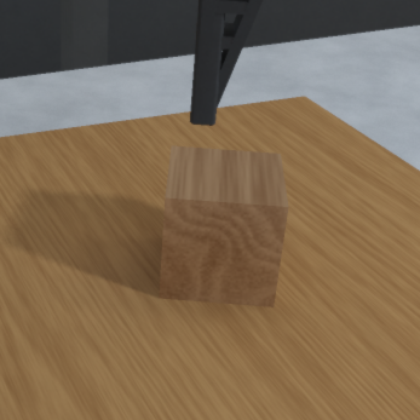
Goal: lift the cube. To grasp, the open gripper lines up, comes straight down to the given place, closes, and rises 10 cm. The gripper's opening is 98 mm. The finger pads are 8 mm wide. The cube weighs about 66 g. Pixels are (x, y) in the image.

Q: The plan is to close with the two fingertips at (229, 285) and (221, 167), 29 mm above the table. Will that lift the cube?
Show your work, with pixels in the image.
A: Way in: clear.
The fingers overlap it by 20 mm from their tips.
Width at the pads: 48 mm
Once gripped, the pads press on it head-on.
Weight: about 66 g
Center of mass: (221, 224), 1 mm horizontally from the middle of where it's gripped
The pads can hold that.
Answer: Yes.
